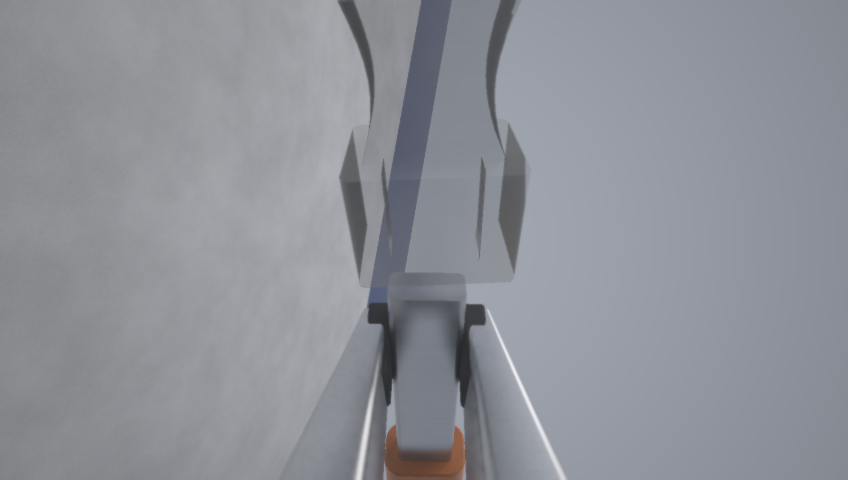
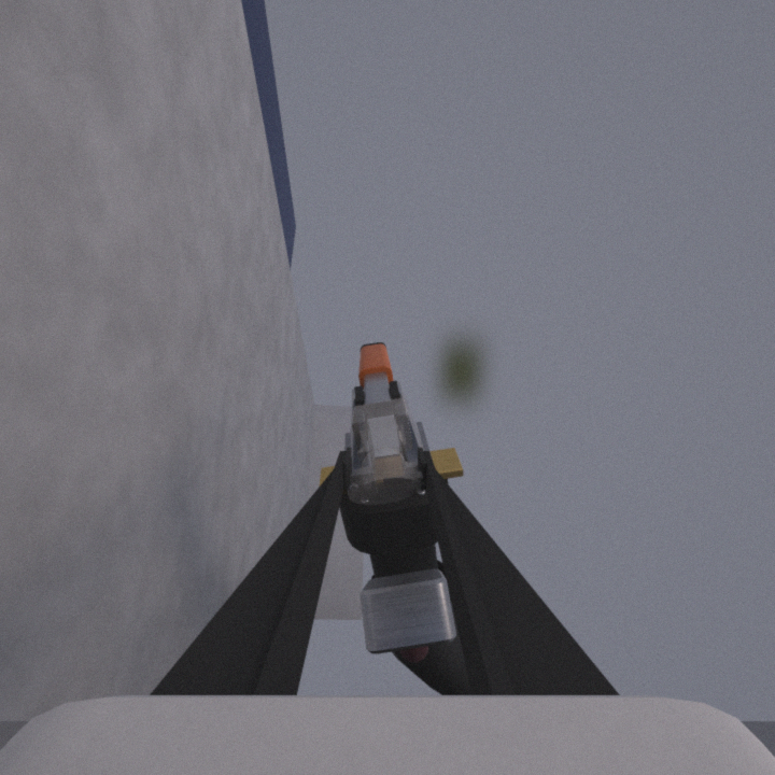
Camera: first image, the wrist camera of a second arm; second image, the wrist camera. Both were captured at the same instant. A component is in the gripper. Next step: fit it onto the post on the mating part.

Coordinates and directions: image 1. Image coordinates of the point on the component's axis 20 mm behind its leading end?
(432, 148)
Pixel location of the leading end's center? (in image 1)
(434, 249)
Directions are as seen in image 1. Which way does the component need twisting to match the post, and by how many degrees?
Clockwise, 2°
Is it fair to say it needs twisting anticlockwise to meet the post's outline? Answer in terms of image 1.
No
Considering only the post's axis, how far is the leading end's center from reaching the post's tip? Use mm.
10.0 mm
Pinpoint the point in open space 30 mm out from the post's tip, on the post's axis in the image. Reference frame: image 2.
(380, 431)
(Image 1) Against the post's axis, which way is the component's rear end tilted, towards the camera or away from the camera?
towards
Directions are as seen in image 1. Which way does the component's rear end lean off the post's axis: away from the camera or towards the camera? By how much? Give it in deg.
4 deg towards
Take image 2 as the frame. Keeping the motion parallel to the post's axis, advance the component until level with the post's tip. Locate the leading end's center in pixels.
(381, 411)
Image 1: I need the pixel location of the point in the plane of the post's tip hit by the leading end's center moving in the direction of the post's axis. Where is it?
(433, 290)
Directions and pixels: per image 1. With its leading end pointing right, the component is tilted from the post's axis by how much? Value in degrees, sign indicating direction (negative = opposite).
2
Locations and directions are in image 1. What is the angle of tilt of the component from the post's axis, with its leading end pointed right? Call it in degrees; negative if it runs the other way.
2
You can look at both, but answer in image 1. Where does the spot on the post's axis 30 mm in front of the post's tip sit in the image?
(428, 141)
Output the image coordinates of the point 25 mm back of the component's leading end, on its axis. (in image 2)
(382, 441)
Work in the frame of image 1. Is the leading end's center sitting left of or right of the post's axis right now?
right
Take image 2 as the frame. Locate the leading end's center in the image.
(382, 418)
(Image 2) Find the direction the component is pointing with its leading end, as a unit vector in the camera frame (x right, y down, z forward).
[-0.02, -0.37, 0.93]
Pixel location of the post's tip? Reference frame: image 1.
(427, 285)
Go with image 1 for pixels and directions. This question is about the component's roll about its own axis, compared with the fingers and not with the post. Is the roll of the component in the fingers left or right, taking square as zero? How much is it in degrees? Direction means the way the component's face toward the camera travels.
10 deg right
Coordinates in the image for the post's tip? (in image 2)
(378, 409)
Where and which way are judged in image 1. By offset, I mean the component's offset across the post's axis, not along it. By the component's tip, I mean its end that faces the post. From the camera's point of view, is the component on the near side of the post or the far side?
The near side.
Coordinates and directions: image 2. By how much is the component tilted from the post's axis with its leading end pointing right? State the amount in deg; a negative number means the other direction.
2
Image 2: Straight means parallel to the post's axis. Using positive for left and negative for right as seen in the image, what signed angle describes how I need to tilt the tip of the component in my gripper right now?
2°
